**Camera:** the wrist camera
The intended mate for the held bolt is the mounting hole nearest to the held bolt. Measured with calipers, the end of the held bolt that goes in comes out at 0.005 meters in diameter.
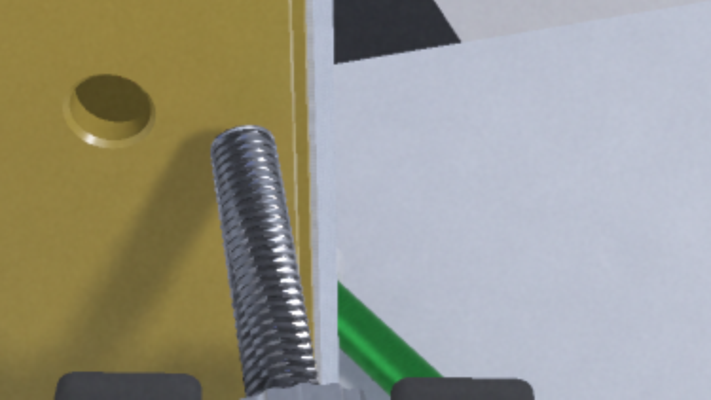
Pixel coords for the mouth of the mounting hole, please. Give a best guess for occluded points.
[109, 111]
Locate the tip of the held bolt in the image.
[242, 143]
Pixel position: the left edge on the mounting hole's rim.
[68, 104]
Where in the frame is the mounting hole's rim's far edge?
[103, 143]
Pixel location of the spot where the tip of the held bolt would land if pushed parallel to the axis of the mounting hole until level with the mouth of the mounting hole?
[245, 118]
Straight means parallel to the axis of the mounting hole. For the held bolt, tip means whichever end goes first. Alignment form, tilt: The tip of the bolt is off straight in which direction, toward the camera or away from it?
The tip is off straight by 11.6° toward the camera.
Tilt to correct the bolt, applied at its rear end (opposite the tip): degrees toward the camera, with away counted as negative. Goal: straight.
11.6°
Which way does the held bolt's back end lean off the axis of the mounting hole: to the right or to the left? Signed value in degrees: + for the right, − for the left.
14.8
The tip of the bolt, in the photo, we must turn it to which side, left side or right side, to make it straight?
right
